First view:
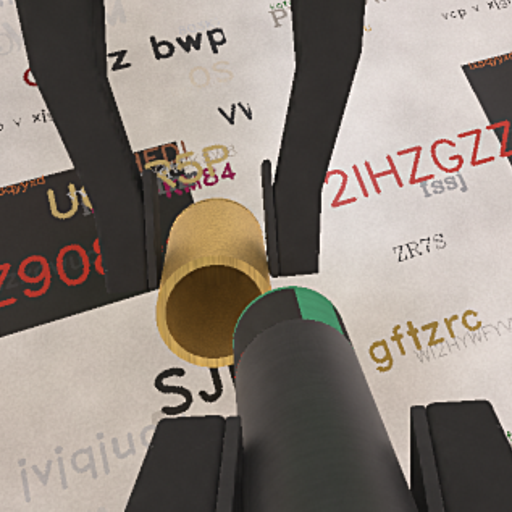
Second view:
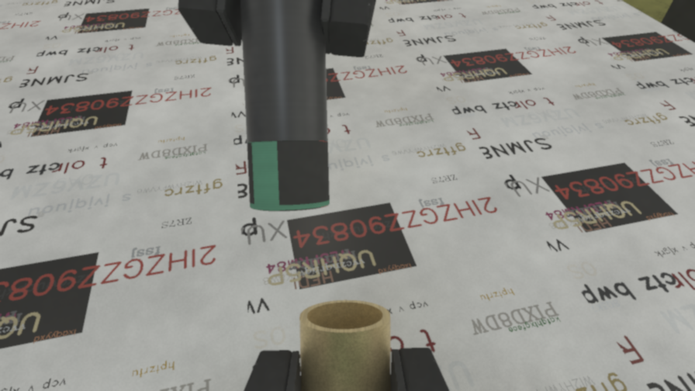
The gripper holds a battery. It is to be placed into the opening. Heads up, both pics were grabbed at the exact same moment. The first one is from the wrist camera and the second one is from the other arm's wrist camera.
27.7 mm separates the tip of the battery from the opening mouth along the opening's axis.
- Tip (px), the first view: (289, 339)
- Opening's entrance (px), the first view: (215, 311)
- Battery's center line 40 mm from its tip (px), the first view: (318, 469)
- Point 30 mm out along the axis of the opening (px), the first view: (214, 383)
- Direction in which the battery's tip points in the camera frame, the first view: [-0.17, -0.13, 0.98]
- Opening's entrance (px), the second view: (344, 314)
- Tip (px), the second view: (290, 206)
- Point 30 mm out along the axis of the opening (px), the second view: (343, 194)
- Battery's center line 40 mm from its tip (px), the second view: (283, 28)
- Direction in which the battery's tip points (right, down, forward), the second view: [0.02, 0.99, 0.10]
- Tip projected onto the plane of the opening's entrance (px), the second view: (293, 322)
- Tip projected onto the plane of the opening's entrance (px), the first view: (278, 281)

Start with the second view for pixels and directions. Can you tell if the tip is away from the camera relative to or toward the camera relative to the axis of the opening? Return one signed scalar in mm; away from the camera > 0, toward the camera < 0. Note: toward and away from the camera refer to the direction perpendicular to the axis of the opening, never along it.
-4

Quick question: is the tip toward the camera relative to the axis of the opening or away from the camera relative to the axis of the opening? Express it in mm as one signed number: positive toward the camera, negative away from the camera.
4

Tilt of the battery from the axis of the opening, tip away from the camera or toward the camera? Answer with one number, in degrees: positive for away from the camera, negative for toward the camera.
1

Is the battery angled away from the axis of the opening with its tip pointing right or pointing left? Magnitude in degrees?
Right, 1°

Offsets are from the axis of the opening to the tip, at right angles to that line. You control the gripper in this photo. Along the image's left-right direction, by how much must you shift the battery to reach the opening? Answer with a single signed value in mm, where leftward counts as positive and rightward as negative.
-13 mm

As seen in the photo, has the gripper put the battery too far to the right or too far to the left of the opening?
It has put it too far to the left.
